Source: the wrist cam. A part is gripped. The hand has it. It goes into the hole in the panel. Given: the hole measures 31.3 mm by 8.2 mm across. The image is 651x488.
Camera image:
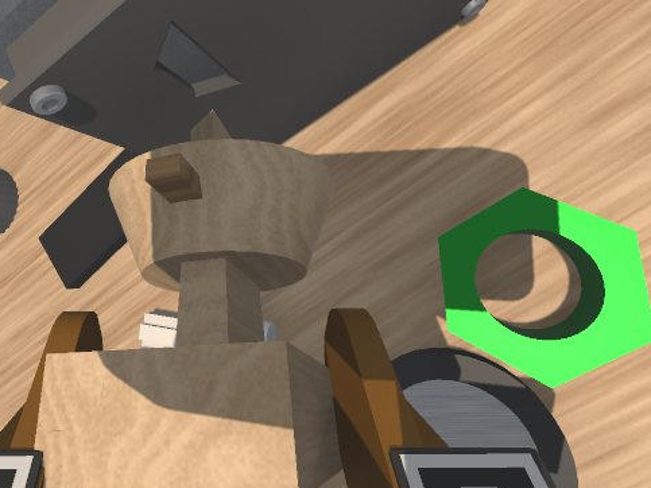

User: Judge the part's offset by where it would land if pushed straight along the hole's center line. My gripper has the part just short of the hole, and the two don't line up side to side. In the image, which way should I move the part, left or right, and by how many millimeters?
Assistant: Right, 3.2 mm
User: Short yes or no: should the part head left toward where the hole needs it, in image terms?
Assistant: No
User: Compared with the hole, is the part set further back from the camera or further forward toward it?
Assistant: Further back
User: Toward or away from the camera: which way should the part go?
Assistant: Toward the camera
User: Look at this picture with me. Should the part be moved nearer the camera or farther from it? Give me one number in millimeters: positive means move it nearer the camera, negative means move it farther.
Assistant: +6.4 mm
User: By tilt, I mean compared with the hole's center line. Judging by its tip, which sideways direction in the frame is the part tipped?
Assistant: Right
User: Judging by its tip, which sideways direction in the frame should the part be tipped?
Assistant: Left
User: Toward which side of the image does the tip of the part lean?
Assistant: Right
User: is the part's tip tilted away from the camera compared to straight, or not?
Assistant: yes
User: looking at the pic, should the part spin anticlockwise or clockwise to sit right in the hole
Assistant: anticlockwise
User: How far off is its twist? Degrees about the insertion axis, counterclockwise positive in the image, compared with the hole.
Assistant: -9
